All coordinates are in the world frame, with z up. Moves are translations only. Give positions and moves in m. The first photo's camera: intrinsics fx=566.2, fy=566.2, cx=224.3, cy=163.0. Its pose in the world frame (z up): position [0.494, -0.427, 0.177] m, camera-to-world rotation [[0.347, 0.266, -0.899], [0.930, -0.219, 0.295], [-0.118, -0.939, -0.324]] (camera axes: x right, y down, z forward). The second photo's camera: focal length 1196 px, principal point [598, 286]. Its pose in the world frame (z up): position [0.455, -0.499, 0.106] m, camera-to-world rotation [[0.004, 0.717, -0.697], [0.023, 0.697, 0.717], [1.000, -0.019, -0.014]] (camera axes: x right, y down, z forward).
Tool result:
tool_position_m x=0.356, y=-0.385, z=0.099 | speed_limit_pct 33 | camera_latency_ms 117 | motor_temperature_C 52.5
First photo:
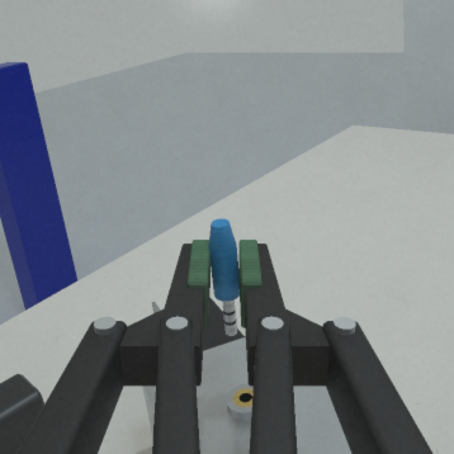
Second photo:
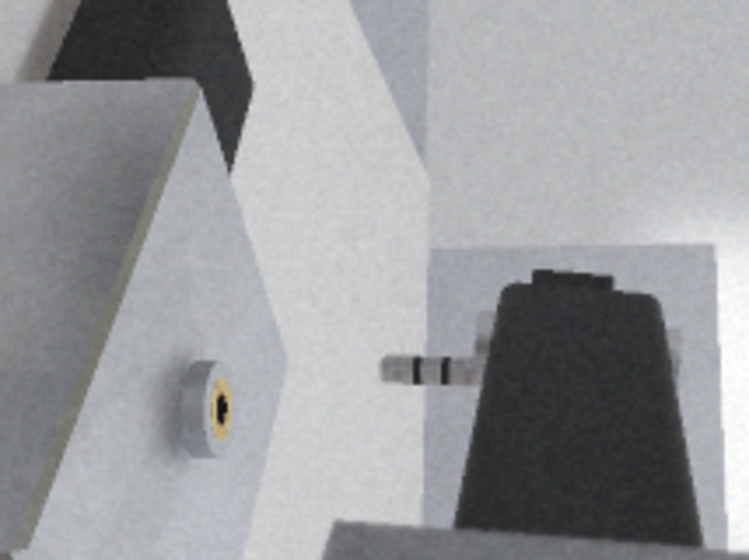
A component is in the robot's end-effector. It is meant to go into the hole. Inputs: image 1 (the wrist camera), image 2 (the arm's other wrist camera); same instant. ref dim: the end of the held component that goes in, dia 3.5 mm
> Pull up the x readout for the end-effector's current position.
0.356
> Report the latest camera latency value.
117 ms
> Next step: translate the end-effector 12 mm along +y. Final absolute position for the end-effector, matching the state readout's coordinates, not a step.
x=0.356, y=-0.373, z=0.099
